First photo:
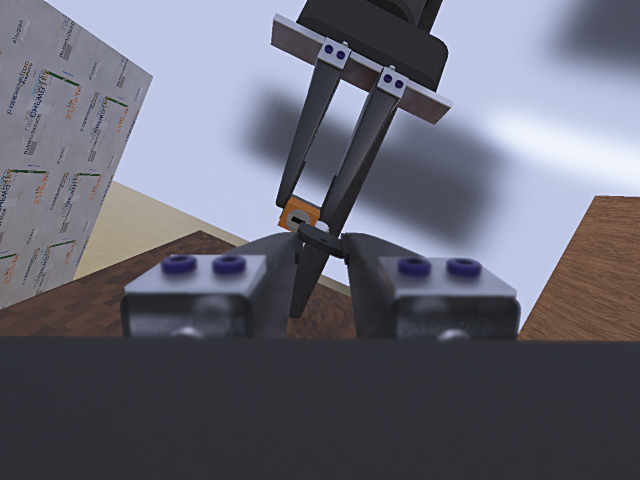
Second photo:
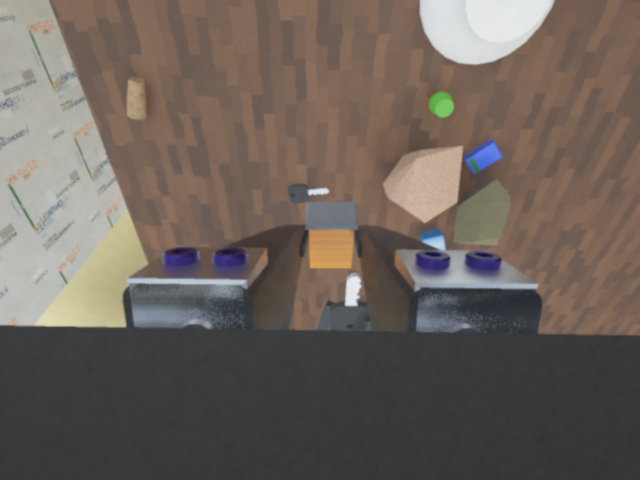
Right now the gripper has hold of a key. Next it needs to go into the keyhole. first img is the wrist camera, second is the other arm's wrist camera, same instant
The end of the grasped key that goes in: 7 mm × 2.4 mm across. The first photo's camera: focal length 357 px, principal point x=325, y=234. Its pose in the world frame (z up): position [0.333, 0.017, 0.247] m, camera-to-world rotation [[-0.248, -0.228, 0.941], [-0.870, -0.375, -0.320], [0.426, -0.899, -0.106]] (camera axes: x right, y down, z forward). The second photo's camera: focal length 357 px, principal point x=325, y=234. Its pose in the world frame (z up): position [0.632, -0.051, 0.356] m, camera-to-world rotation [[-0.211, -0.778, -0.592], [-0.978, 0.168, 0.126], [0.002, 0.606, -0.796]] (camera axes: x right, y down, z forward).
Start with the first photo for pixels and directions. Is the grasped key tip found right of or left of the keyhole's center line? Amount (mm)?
right, 13 mm
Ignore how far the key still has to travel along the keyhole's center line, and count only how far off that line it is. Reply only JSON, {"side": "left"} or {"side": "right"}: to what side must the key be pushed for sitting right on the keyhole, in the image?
{"side": "left"}
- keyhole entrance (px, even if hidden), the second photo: x=330, y=256
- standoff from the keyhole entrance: 7 mm
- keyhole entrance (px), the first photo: x=298, y=221
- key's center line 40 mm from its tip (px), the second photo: x=350, y=322
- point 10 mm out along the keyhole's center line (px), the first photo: x=296, y=224
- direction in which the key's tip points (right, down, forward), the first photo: [-0.01, -0.23, 0.97]
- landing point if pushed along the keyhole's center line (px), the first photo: x=322, y=221
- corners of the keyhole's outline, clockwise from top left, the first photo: x=293, y=215, x=305, y=221, x=303, y=226, x=290, y=220
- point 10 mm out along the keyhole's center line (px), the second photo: x=329, y=270
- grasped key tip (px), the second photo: x=354, y=274
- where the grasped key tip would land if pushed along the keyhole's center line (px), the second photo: x=355, y=265
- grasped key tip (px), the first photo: x=322, y=224
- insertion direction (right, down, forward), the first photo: [-0.01, -0.22, 0.97]
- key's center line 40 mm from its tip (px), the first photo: x=322, y=243
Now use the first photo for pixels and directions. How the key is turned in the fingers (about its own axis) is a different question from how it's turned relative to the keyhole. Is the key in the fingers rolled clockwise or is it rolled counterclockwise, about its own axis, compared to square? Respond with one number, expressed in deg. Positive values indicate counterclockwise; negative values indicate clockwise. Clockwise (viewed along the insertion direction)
-25
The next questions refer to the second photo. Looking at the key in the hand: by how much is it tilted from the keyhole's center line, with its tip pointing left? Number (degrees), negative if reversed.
0
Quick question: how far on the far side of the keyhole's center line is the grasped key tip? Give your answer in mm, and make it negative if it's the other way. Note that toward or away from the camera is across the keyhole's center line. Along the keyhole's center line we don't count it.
-4
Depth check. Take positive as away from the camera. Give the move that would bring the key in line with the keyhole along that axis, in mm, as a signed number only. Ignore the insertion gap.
+4
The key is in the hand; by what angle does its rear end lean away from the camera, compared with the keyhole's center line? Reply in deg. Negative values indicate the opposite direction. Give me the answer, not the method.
0
